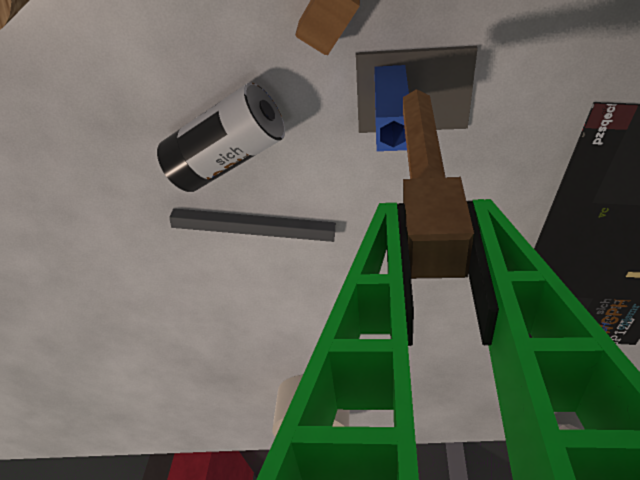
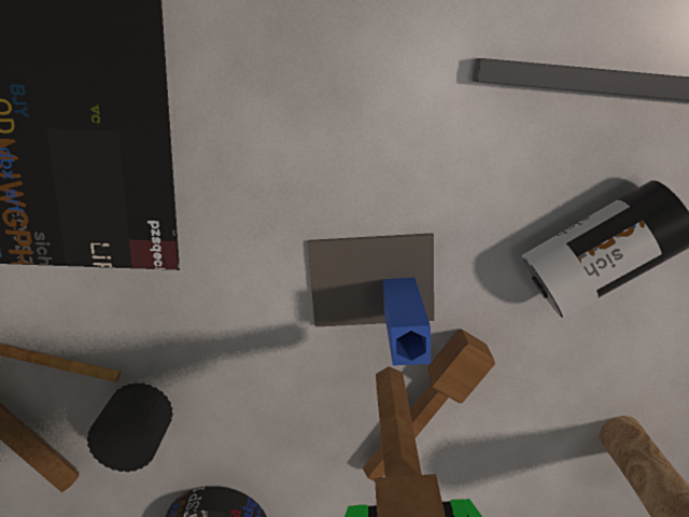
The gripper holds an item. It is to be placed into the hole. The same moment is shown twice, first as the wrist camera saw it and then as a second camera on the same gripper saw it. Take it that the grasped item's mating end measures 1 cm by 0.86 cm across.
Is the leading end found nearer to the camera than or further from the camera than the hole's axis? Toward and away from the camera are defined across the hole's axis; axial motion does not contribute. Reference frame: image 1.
Nearer
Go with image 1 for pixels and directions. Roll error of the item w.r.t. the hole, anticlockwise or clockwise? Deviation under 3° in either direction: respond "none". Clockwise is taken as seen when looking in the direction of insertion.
none
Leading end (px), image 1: (416, 102)
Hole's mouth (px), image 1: (393, 134)
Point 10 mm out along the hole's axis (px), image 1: (394, 150)
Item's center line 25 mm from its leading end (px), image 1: (422, 144)
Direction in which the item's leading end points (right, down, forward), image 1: [0.07, -0.68, 0.73]
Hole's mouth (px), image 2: (411, 345)
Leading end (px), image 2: (389, 379)
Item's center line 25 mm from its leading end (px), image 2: (396, 428)
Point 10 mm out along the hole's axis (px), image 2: (415, 362)
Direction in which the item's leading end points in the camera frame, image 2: [0.00, -0.34, 0.94]
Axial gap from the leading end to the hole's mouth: 0 mm
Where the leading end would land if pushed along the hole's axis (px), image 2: (389, 379)
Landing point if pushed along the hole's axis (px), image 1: (416, 102)
